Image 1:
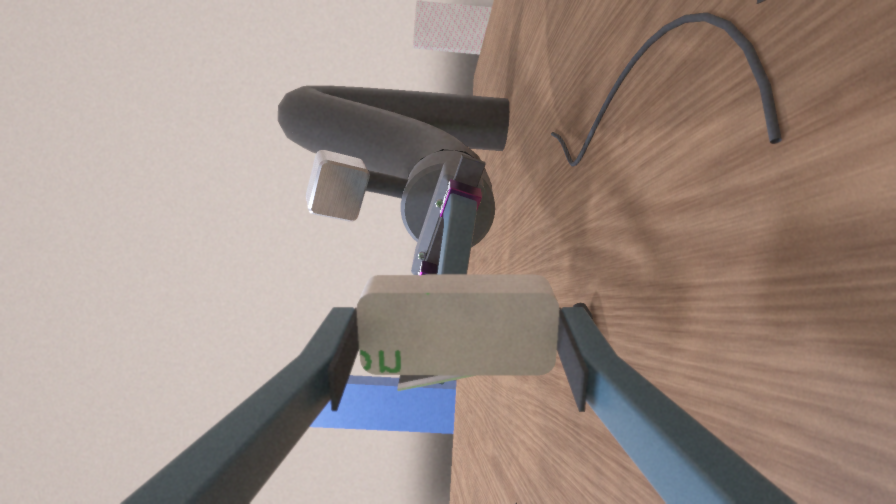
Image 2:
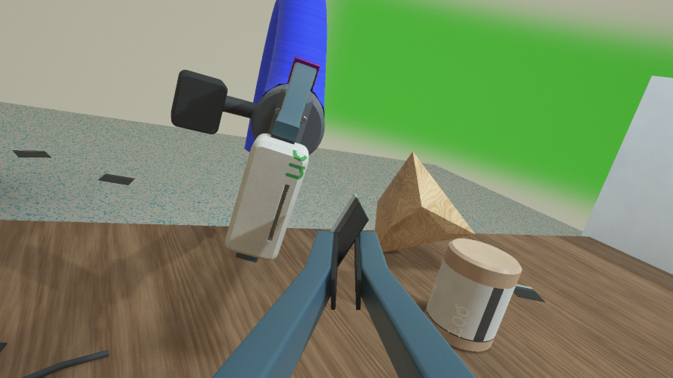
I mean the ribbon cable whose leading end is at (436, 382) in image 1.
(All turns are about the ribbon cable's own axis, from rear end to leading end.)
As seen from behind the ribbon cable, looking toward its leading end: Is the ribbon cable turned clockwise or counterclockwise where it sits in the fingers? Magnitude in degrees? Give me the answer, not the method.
31° clockwise
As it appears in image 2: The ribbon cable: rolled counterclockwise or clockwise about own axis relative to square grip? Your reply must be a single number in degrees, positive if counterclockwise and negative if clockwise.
-31
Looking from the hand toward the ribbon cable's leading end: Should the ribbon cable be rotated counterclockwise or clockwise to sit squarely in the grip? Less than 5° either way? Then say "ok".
counterclockwise
